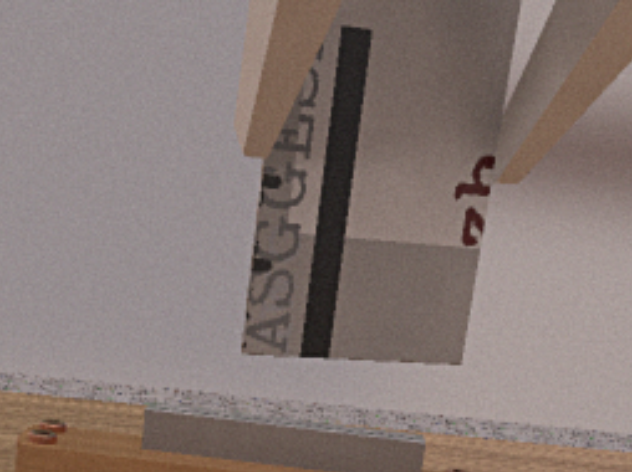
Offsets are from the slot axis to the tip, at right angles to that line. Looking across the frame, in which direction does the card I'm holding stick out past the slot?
To the right.
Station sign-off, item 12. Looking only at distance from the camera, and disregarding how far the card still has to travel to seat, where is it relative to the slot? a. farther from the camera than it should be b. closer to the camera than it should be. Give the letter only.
a
